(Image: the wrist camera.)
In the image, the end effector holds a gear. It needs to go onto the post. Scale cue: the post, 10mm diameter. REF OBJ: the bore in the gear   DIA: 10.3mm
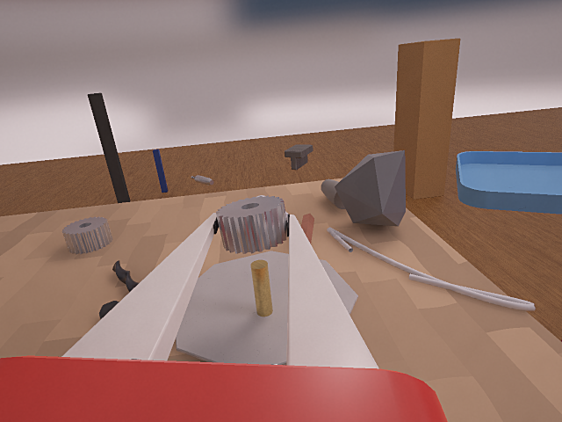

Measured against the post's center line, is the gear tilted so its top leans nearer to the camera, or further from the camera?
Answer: Further
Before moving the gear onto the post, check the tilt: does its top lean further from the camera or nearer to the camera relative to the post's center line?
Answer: Further
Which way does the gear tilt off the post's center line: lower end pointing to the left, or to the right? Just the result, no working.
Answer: Right
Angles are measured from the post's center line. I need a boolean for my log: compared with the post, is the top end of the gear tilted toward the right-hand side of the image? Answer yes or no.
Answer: no
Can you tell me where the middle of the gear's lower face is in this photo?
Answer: (256, 239)
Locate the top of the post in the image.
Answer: (259, 264)
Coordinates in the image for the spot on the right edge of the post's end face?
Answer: (267, 263)
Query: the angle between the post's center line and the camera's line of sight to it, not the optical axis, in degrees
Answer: 59°
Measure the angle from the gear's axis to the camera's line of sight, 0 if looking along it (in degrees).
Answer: 69°
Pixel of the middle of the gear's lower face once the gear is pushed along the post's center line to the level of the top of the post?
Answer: (259, 263)
